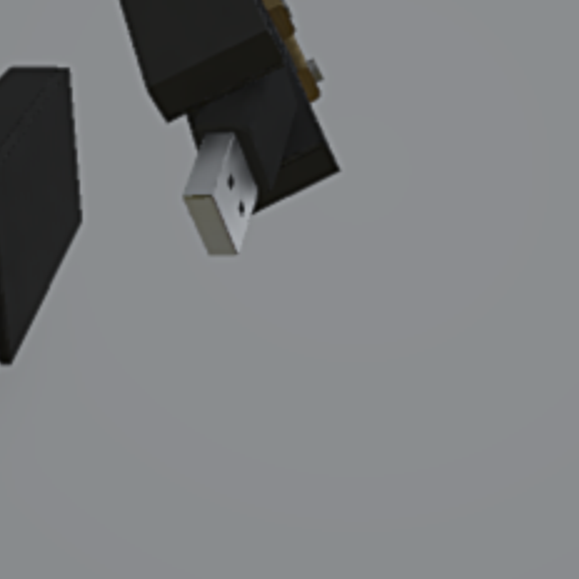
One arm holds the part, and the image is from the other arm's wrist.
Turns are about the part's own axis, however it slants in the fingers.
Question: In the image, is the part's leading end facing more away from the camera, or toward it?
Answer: toward
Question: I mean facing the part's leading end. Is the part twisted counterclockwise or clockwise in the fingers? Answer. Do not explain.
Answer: clockwise
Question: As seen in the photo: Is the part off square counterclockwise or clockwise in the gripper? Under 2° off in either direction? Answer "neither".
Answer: clockwise
